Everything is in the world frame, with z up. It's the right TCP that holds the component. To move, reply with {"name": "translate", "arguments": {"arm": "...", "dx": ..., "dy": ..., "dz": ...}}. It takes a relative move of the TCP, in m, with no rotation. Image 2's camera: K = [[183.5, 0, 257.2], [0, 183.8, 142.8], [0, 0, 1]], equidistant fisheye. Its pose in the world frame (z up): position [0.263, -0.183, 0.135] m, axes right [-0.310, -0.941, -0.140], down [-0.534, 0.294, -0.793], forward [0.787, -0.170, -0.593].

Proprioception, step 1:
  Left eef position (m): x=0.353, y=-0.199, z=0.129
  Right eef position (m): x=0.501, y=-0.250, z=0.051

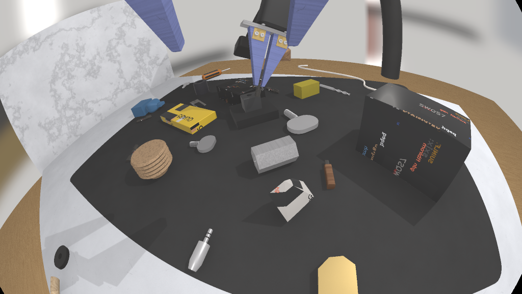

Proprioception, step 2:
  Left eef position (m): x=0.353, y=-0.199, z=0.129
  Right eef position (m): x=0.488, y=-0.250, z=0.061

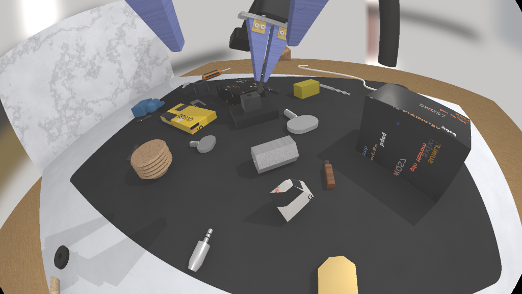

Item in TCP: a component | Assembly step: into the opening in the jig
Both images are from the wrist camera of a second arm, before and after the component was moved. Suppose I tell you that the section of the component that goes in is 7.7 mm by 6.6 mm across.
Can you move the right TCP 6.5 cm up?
{"name": "translate", "arguments": {"arm": "right", "dx": 0.000, "dy": 0.000, "dz": 0.065}}
